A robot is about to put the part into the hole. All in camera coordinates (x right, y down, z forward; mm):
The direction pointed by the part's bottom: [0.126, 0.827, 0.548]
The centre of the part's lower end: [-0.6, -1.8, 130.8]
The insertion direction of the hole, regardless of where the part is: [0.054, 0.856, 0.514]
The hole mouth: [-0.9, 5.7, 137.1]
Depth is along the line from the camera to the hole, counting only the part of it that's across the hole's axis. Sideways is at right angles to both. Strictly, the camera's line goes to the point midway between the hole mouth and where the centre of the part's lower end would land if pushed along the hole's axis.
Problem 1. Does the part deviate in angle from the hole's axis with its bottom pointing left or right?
right
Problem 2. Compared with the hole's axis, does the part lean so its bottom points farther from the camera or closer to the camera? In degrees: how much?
farther, 2 degrees
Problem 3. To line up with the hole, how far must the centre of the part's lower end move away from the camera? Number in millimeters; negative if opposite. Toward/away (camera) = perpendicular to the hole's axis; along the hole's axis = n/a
1.5
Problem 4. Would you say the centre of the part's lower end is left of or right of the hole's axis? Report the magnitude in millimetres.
right, 0.7 mm
